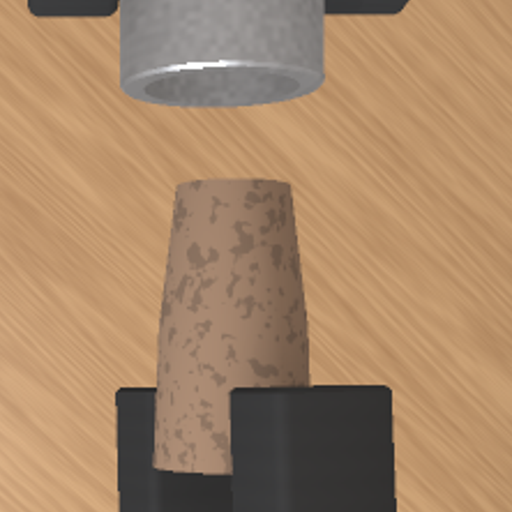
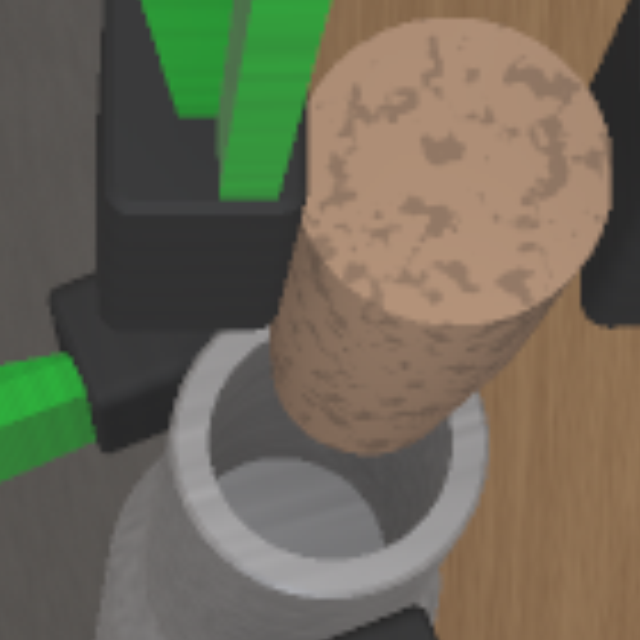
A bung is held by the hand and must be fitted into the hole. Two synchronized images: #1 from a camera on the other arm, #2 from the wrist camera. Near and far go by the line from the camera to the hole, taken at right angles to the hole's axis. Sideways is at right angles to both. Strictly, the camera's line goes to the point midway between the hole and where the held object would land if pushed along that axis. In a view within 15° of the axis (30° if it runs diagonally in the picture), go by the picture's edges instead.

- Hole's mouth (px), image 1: [221, 88]

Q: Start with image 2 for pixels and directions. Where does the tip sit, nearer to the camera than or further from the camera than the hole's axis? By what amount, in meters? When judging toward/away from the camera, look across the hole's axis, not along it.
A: 0.002 m further

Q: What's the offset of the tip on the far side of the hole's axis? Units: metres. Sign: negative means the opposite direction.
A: 0.002
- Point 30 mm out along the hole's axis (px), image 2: [399, 275]
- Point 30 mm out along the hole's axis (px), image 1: [223, 369]
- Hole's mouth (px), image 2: [330, 441]
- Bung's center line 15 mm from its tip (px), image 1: [232, 325]
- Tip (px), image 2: [366, 361]
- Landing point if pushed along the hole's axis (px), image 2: [344, 413]
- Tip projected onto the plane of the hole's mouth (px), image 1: [232, 91]
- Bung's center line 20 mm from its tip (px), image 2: [419, 243]
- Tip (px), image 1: [233, 186]
